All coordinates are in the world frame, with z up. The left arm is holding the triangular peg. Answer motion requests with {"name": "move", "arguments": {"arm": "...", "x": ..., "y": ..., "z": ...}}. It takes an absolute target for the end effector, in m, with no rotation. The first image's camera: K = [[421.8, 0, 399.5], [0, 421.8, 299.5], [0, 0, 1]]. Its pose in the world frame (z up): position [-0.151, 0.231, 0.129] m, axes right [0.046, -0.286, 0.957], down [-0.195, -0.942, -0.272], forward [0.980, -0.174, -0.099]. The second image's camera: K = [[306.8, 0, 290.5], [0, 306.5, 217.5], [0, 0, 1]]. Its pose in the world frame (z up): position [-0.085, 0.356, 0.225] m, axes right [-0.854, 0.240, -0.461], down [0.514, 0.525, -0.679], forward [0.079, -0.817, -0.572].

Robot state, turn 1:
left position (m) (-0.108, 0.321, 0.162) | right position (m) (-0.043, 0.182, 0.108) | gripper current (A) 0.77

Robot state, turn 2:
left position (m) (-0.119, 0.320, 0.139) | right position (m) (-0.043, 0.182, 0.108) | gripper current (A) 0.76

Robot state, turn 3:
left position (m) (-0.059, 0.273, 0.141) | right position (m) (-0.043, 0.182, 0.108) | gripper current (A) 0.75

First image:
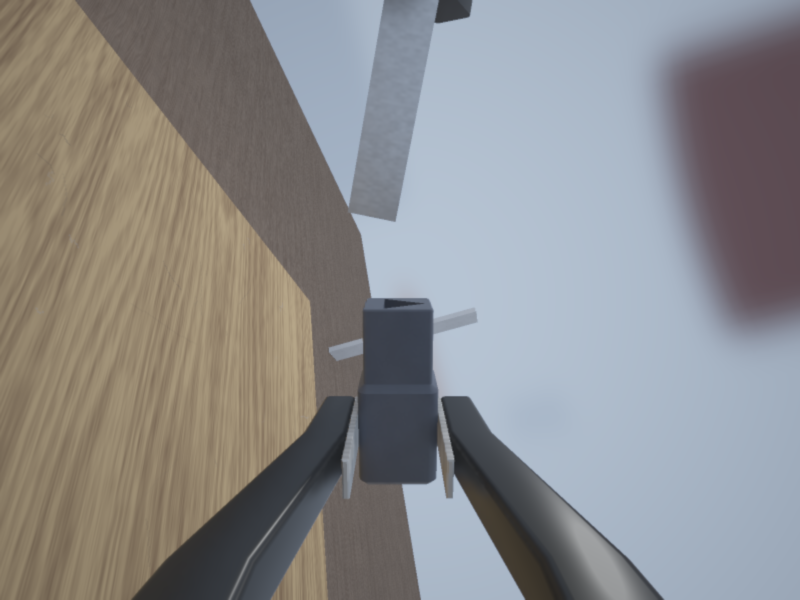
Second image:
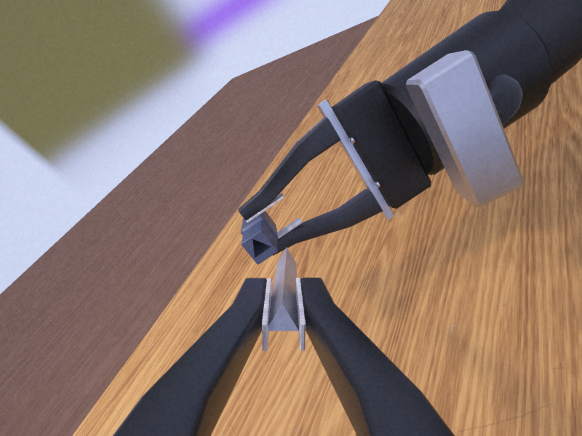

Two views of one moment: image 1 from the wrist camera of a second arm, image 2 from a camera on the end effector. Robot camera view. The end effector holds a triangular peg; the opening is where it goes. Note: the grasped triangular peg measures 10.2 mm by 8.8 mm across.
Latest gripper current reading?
0.75 A
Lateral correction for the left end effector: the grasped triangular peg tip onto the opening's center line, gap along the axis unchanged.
{"name": "move", "arguments": {"arm": "left", "x": -0.045, "y": 0.272, "z": 0.145}}
